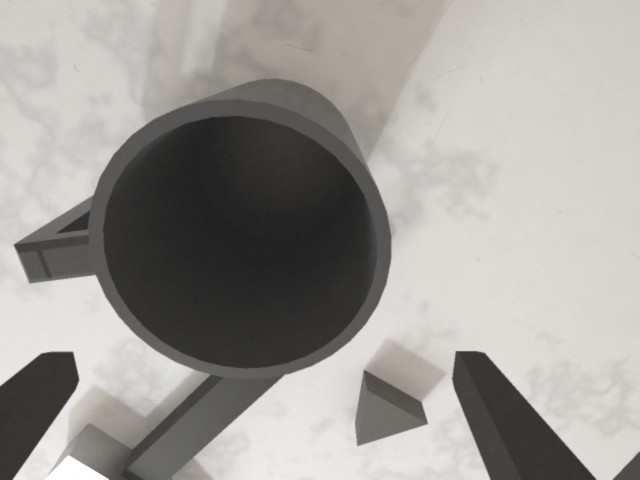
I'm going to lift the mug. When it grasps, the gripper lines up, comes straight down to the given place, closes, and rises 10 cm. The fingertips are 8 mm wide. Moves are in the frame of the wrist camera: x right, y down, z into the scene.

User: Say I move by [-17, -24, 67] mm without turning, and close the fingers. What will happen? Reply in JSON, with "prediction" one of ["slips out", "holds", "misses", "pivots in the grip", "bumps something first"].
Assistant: {"prediction": "bumps something first"}

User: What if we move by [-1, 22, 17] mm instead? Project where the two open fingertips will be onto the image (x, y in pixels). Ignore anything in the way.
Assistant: [109, 438] and [426, 437]

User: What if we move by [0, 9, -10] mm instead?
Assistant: [47, 429] and [469, 428]

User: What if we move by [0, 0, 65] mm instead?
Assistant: [177, 313] and [398, 313]

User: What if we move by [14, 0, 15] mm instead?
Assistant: [173, 347] and [496, 347]

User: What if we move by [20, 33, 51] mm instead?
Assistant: [229, 427] and [471, 426]
